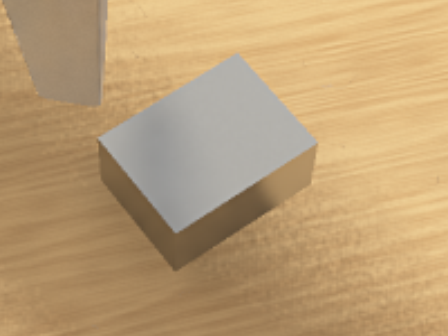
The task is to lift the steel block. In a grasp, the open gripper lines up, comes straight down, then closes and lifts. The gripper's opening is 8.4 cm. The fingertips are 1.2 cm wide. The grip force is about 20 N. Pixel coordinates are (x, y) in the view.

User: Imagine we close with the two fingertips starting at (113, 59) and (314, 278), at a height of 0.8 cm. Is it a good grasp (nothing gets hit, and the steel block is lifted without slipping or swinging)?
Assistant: Yes
